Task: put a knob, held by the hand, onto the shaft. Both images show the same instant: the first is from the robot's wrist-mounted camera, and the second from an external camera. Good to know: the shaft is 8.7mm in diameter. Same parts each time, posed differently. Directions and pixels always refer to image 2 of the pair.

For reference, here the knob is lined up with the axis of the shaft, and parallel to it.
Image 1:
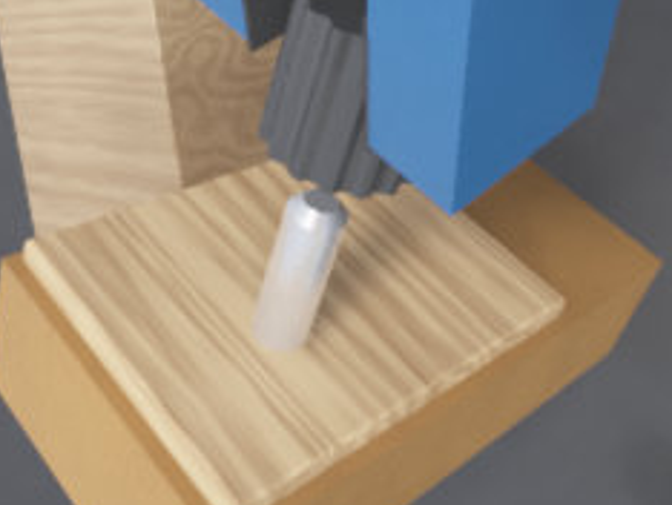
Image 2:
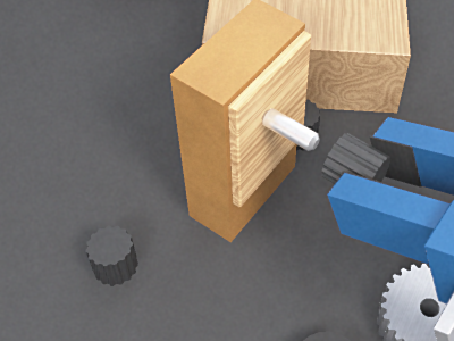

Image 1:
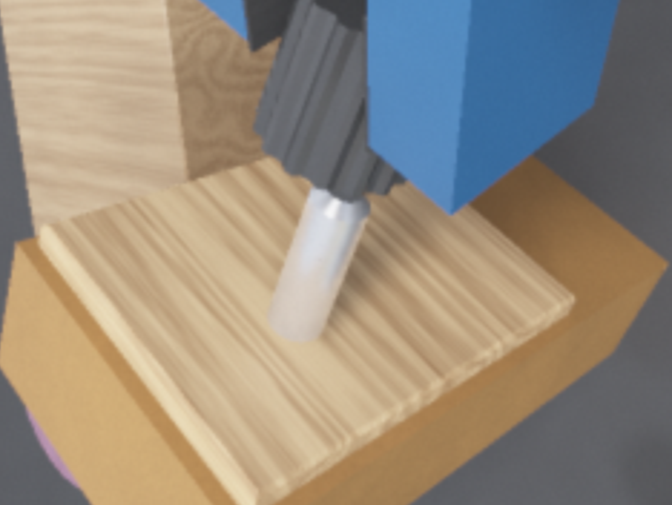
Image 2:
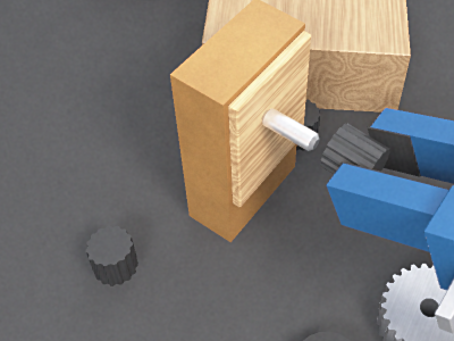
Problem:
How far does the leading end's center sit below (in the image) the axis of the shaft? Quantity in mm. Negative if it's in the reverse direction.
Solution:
-3.5

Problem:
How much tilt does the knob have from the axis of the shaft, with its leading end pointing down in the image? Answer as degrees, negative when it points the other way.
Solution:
-2

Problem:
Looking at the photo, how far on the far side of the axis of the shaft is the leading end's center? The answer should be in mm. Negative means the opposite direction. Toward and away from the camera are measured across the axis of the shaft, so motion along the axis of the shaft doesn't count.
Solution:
-1.6

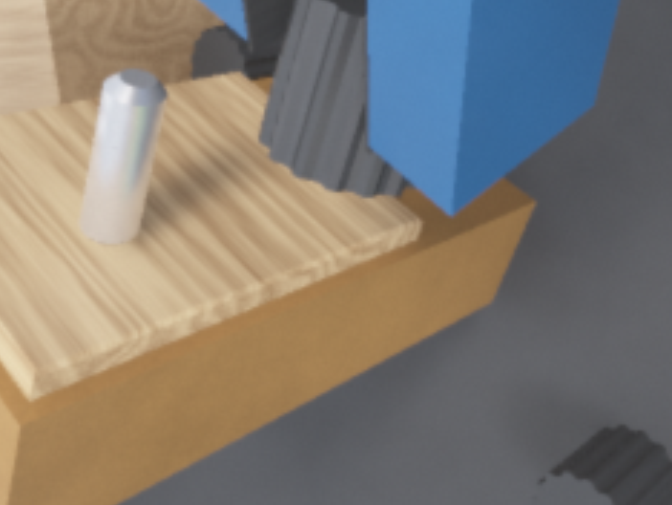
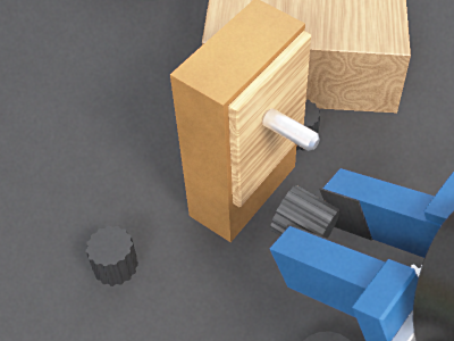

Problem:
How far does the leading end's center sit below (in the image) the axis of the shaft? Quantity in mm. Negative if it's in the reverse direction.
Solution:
+30.3

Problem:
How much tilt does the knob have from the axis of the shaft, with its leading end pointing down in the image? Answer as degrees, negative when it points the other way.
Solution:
+1

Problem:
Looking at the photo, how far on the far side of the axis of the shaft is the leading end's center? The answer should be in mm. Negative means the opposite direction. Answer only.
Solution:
-3.9
